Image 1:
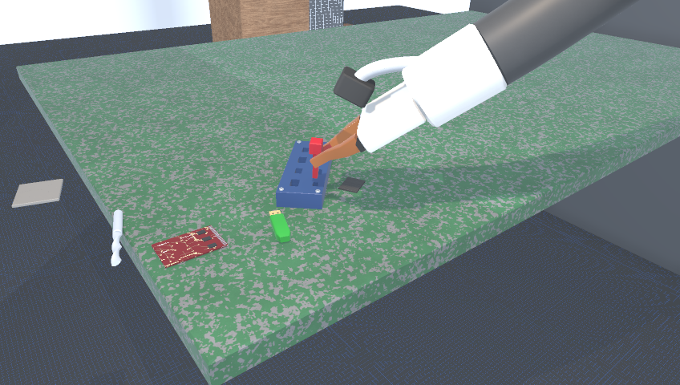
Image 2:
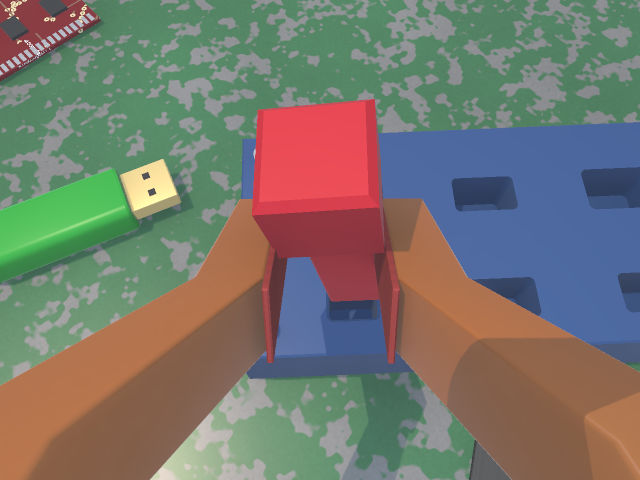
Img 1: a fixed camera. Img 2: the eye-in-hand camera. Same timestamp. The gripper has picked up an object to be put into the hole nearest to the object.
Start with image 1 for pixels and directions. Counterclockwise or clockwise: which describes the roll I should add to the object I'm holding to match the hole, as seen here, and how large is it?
Counterclockwise, 3°.

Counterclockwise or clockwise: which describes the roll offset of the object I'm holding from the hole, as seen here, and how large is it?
Clockwise, 3°.

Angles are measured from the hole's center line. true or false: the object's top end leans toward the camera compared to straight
true
